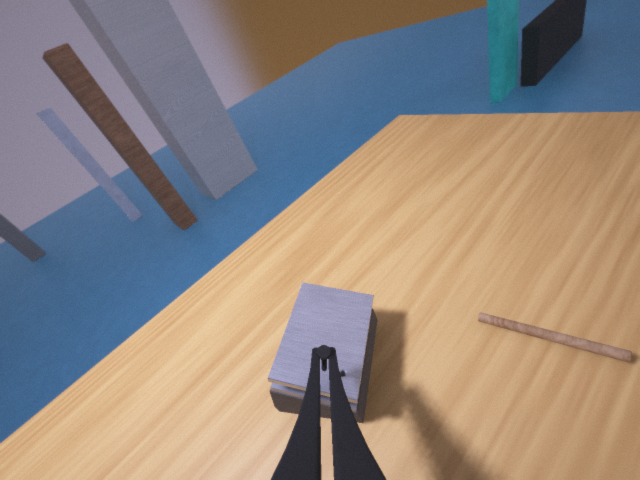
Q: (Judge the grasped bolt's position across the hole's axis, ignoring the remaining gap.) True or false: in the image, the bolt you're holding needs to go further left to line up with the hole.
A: False

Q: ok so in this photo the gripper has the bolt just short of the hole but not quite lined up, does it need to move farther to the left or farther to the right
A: farther to the right

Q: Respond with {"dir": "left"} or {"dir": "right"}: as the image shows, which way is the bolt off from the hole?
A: {"dir": "left"}
